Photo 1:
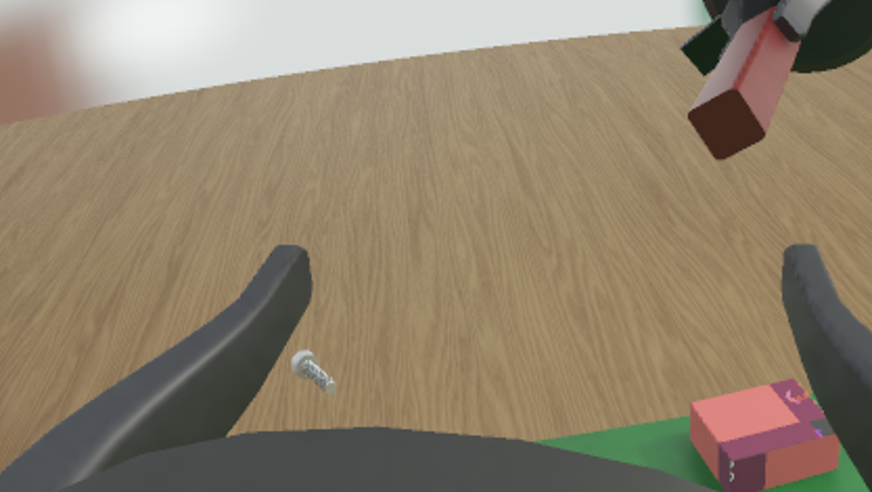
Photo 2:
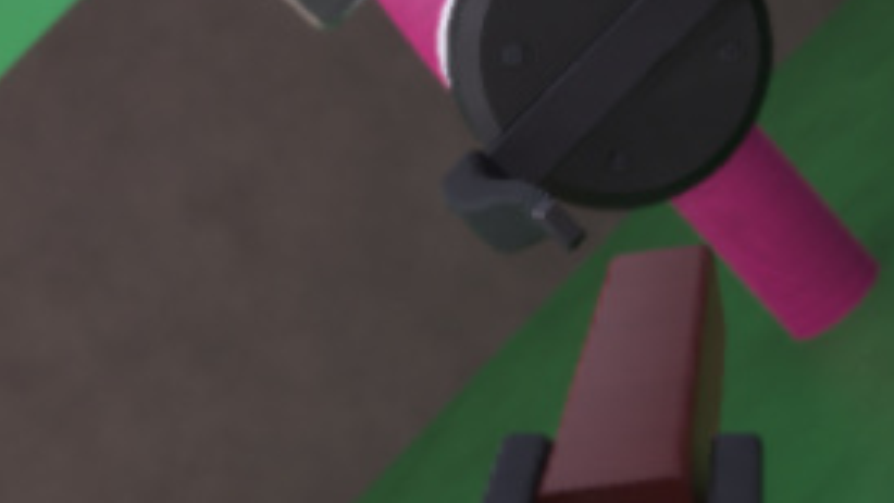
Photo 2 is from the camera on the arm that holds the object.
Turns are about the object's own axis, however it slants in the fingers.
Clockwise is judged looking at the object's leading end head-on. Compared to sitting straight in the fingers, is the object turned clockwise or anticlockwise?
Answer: clockwise
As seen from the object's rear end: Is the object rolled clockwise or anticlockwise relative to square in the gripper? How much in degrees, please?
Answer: 8.1° anticlockwise
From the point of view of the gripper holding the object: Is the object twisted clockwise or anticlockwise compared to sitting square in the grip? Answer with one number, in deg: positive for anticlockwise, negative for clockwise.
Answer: +8.1
